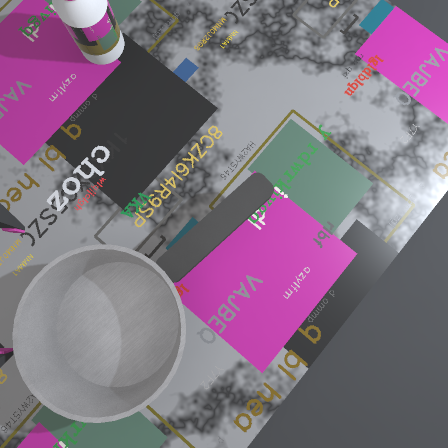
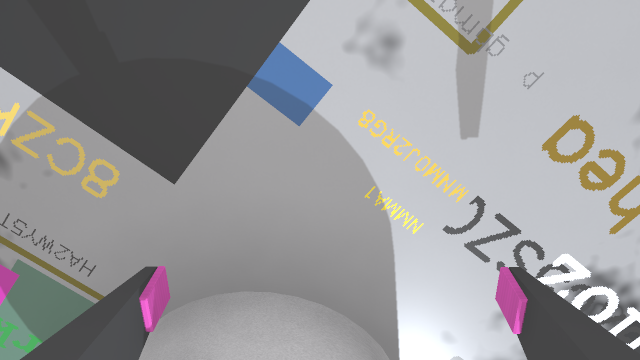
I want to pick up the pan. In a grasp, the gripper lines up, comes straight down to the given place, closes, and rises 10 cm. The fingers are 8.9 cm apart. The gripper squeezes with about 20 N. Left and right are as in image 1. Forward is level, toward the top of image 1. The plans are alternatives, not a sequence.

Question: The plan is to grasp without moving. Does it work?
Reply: No.

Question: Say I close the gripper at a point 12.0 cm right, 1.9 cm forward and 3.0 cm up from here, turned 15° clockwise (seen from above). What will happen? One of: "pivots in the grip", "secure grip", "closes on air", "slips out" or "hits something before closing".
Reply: closes on air

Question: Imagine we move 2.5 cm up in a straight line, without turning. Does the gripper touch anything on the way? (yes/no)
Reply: no
